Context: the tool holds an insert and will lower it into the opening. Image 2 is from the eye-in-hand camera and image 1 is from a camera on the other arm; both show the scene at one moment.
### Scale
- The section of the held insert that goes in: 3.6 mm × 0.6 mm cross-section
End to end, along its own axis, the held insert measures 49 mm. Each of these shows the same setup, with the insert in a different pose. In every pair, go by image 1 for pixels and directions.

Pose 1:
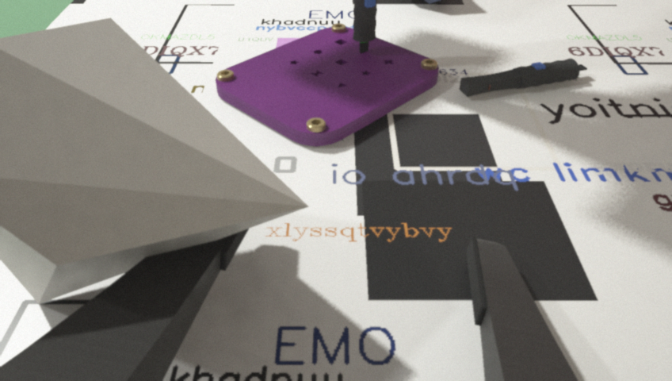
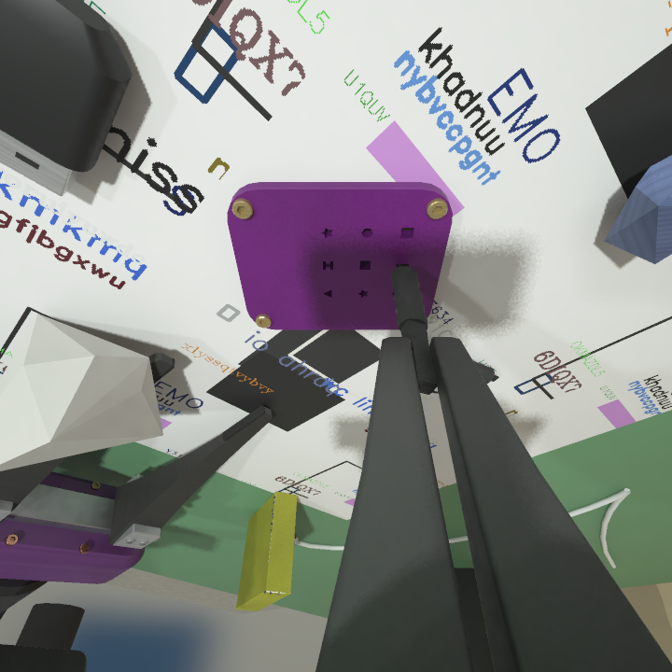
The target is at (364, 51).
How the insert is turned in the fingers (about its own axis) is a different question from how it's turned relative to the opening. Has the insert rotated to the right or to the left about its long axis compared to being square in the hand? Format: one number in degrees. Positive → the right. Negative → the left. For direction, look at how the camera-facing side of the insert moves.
-20
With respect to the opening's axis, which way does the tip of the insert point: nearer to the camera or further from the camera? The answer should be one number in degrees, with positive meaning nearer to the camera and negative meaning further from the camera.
-1
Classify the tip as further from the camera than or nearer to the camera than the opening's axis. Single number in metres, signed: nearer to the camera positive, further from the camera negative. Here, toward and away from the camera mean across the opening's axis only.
0.0000
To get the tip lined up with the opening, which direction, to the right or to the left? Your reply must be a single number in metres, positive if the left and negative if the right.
0.0000
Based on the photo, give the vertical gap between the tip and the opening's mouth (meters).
0.0002 m

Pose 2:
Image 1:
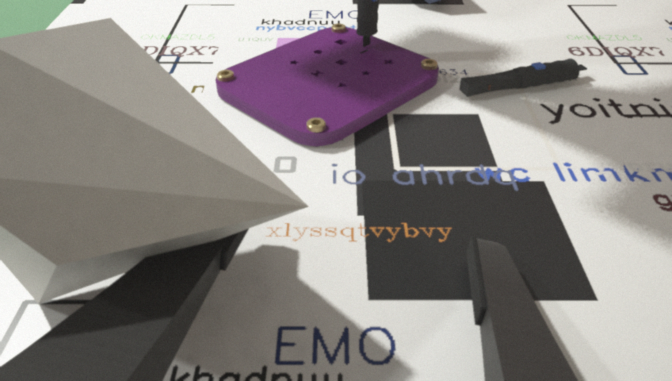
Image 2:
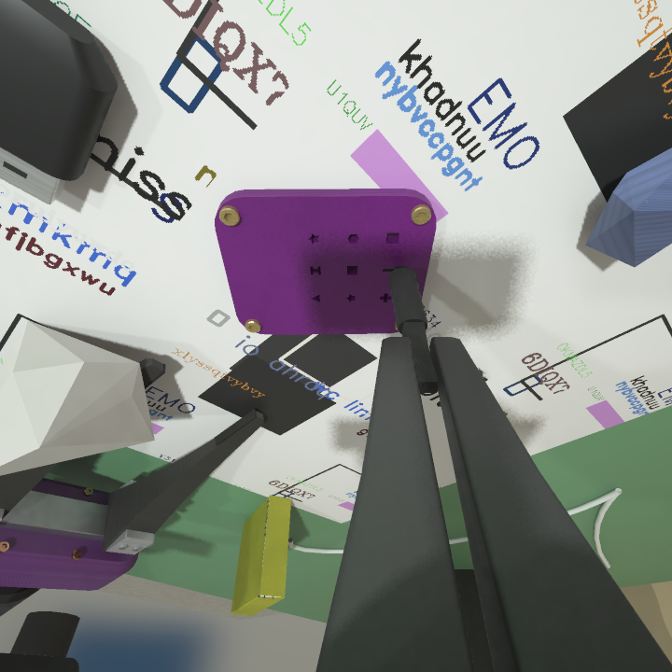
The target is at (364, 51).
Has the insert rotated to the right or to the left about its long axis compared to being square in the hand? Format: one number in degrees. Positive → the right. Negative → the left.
0
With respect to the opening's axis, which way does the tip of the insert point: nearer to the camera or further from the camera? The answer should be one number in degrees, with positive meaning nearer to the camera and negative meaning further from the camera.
0
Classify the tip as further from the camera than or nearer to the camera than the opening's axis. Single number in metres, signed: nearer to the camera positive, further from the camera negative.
-0.0037
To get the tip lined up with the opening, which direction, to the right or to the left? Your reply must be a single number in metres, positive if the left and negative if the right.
+0.0009
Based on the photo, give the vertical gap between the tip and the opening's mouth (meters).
0.0007 m

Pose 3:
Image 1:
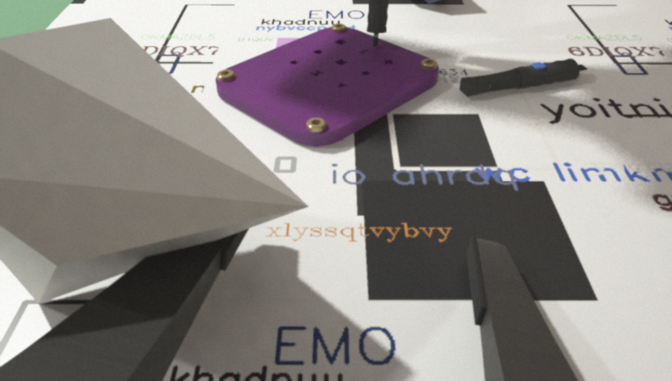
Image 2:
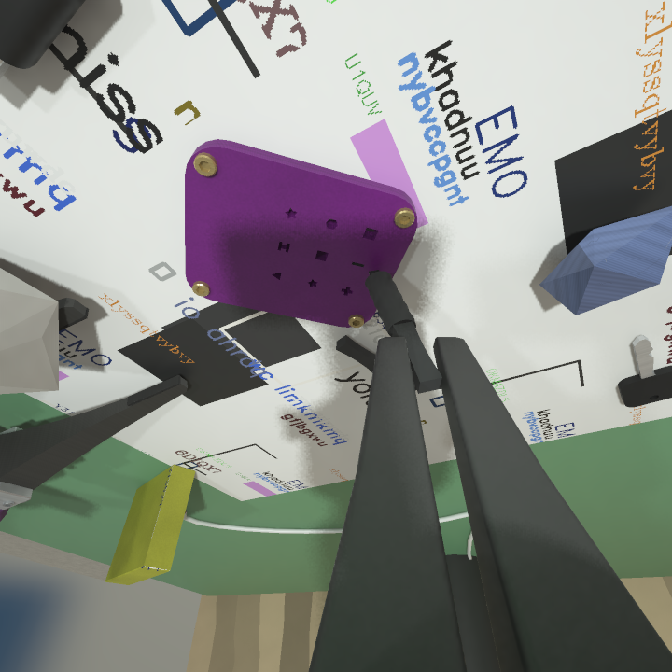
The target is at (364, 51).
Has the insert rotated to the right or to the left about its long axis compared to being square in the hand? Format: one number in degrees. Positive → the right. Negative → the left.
+3
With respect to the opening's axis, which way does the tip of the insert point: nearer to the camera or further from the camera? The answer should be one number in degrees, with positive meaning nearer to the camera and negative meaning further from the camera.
+14
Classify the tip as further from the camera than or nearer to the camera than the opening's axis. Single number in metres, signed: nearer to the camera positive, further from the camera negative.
-0.0038
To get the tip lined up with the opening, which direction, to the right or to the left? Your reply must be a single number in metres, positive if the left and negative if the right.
+0.0042
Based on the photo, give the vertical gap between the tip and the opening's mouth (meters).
0.0006 m

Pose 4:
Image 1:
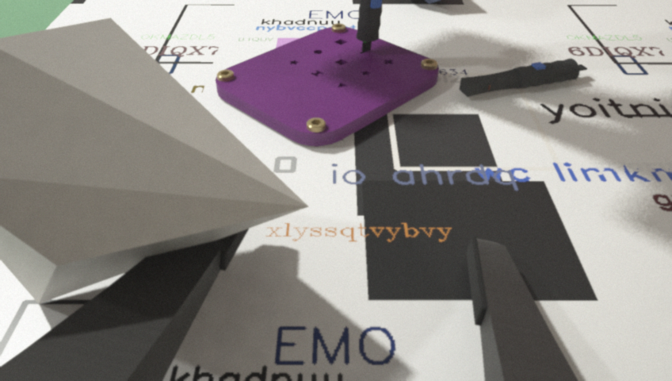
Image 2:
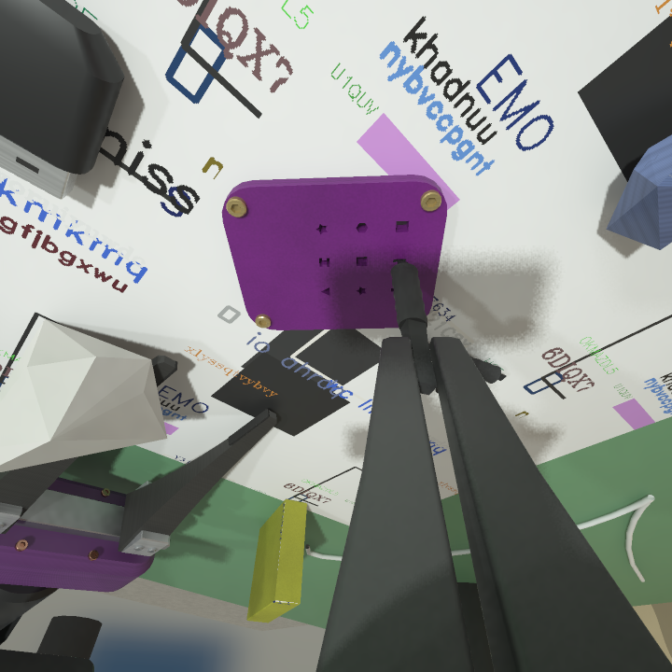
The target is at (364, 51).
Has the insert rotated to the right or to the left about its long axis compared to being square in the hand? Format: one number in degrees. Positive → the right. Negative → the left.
-18
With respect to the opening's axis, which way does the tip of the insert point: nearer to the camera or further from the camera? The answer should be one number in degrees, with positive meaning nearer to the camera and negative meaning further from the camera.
-3
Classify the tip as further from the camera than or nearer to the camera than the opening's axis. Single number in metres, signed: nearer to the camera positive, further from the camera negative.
-0.0006
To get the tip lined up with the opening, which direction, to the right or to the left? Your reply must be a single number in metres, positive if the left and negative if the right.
+0.0008
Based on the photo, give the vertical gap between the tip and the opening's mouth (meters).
0.0002 m

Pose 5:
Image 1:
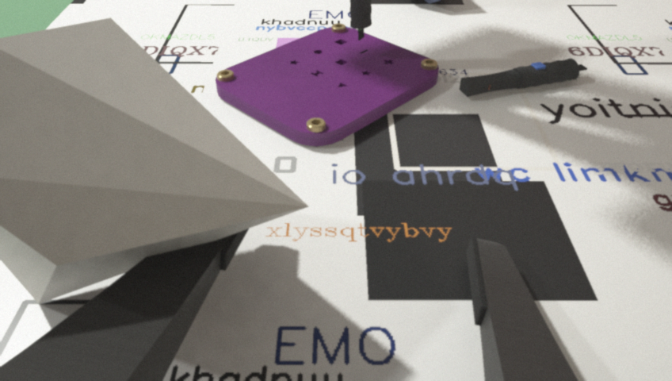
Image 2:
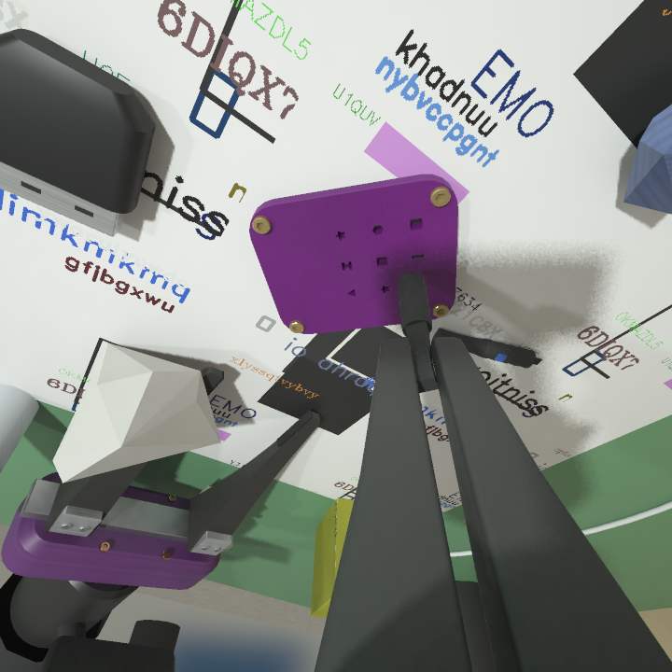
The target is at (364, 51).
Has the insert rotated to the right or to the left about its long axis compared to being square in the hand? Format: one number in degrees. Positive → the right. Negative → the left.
+23
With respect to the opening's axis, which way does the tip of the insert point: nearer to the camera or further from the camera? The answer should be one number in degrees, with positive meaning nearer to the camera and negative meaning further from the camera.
0
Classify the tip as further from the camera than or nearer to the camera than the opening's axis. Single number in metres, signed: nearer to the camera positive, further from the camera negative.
+0.0035
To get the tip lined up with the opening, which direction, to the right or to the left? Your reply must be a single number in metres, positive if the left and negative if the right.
-0.0012
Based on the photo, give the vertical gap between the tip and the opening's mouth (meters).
0.0066 m
